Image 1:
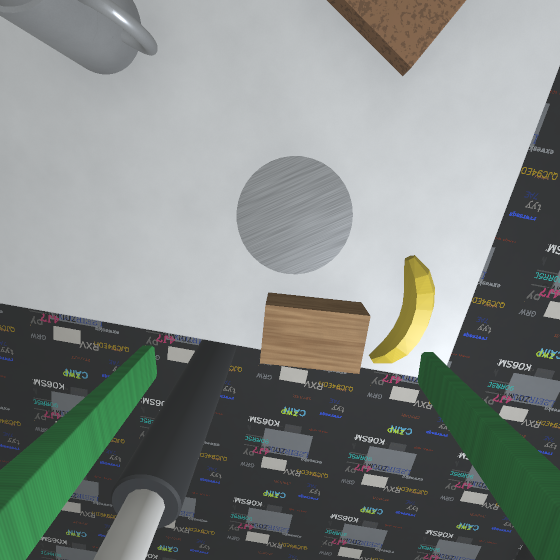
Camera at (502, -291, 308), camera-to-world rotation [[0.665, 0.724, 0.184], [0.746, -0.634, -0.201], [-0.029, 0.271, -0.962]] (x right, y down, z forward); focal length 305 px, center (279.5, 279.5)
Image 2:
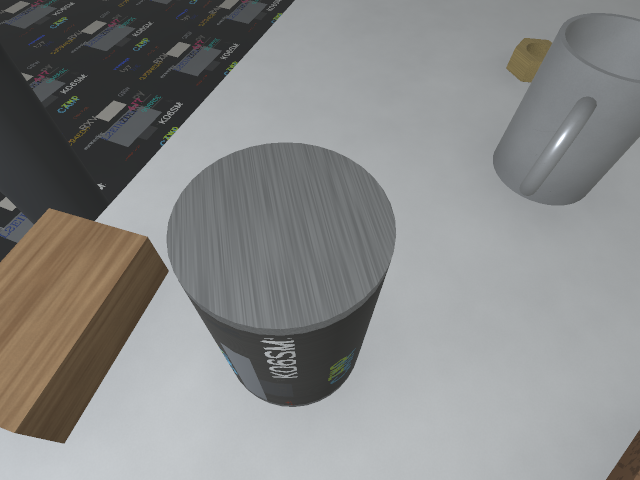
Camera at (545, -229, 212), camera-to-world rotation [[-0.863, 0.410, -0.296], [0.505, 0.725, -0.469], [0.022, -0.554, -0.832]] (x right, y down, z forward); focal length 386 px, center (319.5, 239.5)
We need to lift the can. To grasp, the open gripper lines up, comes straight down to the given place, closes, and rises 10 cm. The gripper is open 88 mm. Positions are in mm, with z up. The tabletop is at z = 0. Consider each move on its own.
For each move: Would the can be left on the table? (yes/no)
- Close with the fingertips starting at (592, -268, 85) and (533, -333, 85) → yes
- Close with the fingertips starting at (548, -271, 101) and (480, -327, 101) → no
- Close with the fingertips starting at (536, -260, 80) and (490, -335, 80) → no
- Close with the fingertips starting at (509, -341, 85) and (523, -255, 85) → no
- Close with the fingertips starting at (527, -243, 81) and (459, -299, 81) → yes
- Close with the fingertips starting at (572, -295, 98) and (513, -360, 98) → yes
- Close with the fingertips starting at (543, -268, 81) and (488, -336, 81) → no
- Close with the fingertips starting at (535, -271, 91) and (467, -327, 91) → yes
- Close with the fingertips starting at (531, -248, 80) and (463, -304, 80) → yes
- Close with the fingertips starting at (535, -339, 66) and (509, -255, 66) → no
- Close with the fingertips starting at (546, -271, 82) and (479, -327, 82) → no
